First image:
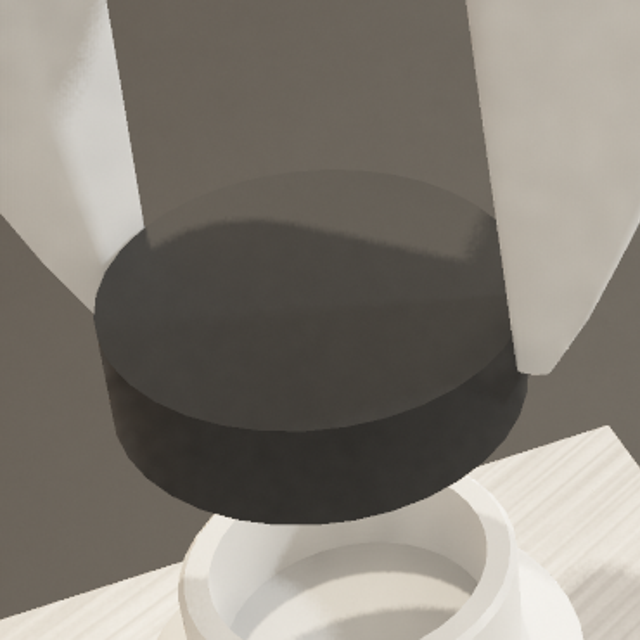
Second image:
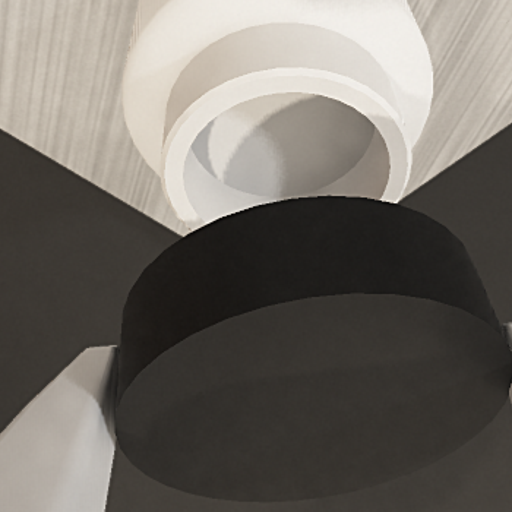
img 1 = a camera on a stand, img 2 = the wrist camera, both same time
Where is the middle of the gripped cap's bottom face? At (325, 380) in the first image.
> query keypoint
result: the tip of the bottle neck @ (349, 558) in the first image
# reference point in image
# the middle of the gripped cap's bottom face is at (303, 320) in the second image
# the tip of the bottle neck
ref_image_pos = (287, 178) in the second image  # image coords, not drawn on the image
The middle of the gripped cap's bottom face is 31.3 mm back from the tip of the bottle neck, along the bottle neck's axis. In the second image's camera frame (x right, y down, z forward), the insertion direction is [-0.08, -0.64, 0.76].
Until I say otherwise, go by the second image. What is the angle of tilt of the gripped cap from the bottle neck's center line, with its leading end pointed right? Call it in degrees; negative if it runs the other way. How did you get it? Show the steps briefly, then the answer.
Leading end at (303, 320)
10 mm back along its center line: (313, 382)
If it were straight, that would be at (309, 381)
The difference has a component of 3.7 px right
At about 7.4 px/mm, that's 3.7 / 7.4 = 0.5 mm
Its rear end leans asin(0.5 / 10) = 3° that way, so its leading end points left
So: -3
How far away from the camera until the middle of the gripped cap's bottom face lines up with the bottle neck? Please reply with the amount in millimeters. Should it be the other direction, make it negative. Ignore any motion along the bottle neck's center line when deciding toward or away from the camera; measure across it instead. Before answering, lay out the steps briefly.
The second image: leading end at (303, 320), bottle neck at (287, 178)
The first image: leading end at (325, 380), bottle neck at (349, 558)
Let g be the gap along the axis, d the offset away from the second image's camera, and s the offset to the right in the second image
s ≈ 0.0 mm
In the second image it looks 21.0 mm out along the axis: 0.67 g + 0.75 d = 21.0
In the first image it looks 22.7 mm out along the axis: 0.73 g - 0.61 d - 0.31 s = 22.7
Solving: g = 31.2 mm, d = 0.1 mm
So: -0.1
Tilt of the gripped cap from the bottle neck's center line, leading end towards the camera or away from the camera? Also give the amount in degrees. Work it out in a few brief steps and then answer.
If it were straight, the gripped cap would be seen about 54° from end-on
It's seen about 56° from end-on
Its rear end leans 56 - 54 = 2° away from the camera, so its leading end points towards the camera
So: Towards, 2°
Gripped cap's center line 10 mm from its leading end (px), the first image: (319, 319)
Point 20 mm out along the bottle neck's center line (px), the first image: (334, 447)
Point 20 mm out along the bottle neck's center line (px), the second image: (296, 261)
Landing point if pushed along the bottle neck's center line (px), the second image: (287, 178)
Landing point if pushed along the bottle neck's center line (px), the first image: (349, 558)
